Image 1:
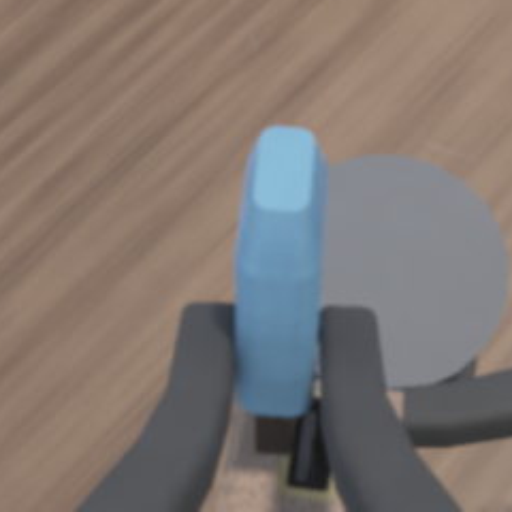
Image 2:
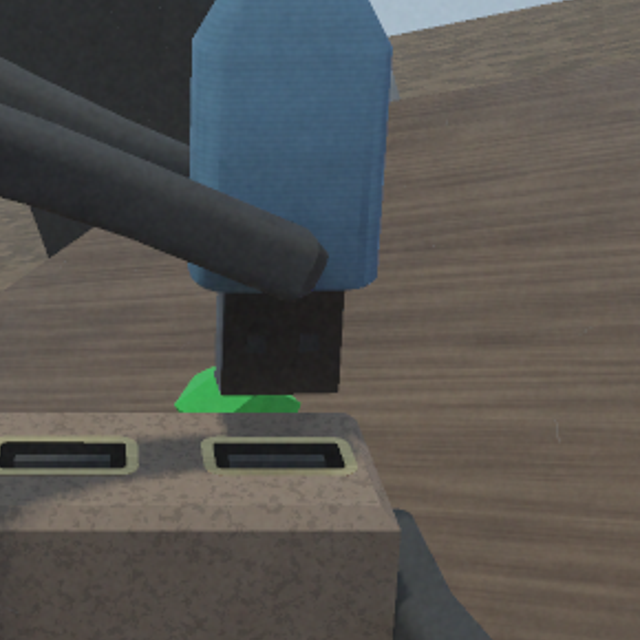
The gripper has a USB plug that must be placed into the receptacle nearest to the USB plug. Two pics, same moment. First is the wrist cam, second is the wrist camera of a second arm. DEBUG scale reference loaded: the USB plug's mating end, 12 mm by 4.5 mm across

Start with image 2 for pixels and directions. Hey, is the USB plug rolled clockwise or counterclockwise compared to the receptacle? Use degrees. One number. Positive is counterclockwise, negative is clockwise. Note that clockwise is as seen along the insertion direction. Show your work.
Across its tip, its midline runs from (217, 387) to (334, 384)
Matched to the receptacle, that would run from (216, 385) to (334, 385)
So it's rolled about 4° counterclockwise
Answer: +4
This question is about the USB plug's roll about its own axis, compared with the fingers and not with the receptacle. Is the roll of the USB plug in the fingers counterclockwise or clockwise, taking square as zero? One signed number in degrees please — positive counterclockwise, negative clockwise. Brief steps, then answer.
Across its tip, its midline runs from (217, 387) to (334, 384)
Square in the fingers, that would run from (217, 388) to (333, 382)
So it's rolled about 3° clockwise
Answer: -3
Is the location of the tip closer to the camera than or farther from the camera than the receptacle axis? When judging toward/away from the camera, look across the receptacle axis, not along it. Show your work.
Image 2: tip at (275, 385), receptacle at (278, 455)
Image 1: tip at (277, 410), receptacle at (313, 442)
Let g be the gap along the axis, d the offset away from image 2's camera, and s the offset to the right in image 2
s ≈ -0.5 mm
In image 2 it looks 6.9 mm out along the axis: 0.87 g + 0.49 d = 6.9
In image 1 it looks -4.6 mm across the axis (right is positive): -0.98 d + 0.22 s = -4.6
Solving: g = 5.4 mm, d = 4.6 mm
Answer: farther
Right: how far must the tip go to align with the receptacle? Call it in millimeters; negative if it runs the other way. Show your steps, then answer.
Tip at (275, 385), receptacle at (278, 455)
Gap along the axis ≈ 5.3 mm
Pushed straight in, it lands at (273, 432)
Its miss has a component of 5.4 px left
Scale that way ≈ 10.01 px/mm
Offset = 5.4 / 10.01 = 0.5 mm
Answer: +0.5
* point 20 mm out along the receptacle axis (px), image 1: (319, 340)
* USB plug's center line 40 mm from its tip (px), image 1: (284, 176)
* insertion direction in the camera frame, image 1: [-0.03, 0.81, 0.59]
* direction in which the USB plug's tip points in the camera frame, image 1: [-0.03, 0.81, 0.59]
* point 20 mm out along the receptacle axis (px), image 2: (286, 267)
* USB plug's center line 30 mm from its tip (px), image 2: (288, 98)
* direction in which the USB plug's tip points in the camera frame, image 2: [0.00, 0.96, 0.28]
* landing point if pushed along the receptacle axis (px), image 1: (276, 436)
